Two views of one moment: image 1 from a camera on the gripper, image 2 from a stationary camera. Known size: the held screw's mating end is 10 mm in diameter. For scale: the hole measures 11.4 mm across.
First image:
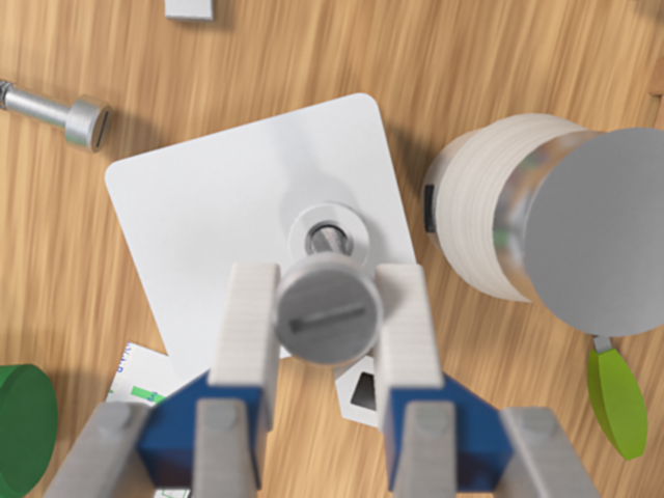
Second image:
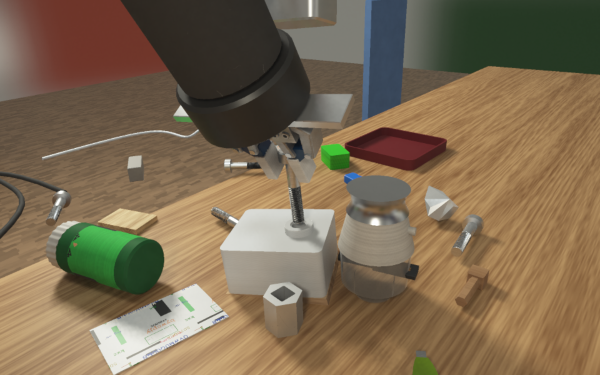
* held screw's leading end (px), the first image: [328, 244]
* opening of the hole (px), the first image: [329, 244]
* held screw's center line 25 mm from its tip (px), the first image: [328, 265]
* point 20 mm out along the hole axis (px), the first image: [328, 260]
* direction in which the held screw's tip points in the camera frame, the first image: [0.00, -0.21, 0.98]
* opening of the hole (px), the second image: [298, 223]
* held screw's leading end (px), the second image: [298, 221]
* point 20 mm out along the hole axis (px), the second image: [296, 201]
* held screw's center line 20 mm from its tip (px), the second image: [295, 198]
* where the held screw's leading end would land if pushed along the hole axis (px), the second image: [298, 223]
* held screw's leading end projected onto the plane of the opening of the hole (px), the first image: [328, 242]
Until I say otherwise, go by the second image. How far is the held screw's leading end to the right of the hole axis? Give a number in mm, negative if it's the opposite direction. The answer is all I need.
0.1
